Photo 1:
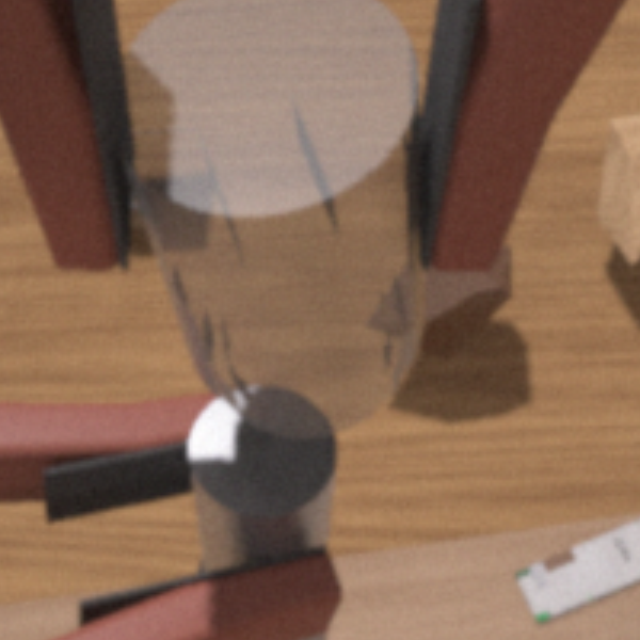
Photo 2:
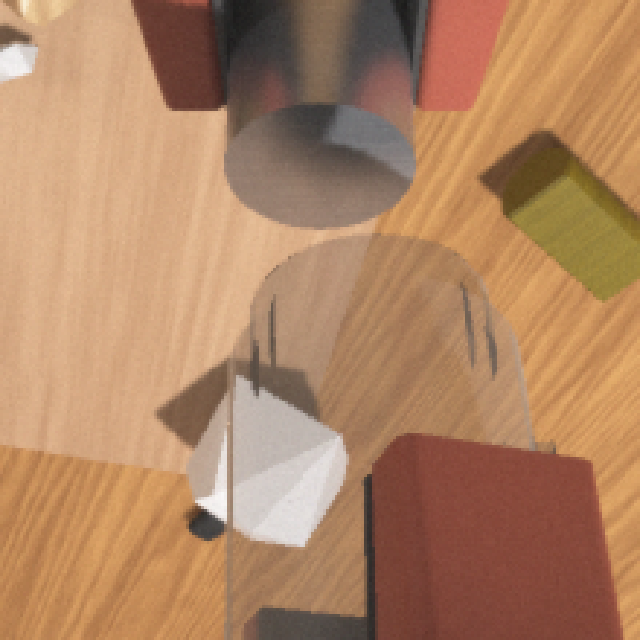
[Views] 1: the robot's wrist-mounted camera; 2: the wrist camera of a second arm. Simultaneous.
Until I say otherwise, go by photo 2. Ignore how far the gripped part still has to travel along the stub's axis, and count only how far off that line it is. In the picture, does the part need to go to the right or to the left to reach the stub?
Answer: It needs to go to the left.
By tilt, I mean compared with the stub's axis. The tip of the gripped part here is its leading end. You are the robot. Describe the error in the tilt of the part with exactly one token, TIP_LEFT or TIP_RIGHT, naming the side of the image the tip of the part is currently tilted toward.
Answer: TIP_LEFT
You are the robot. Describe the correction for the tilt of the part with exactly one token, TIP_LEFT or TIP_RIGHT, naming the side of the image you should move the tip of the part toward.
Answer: TIP_RIGHT
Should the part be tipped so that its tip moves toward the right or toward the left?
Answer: Its tip should move toward the right.
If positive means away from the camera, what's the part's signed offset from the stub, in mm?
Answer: +9 mm
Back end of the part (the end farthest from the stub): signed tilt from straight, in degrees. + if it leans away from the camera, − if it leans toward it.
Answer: -7°
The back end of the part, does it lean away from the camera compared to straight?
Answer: No
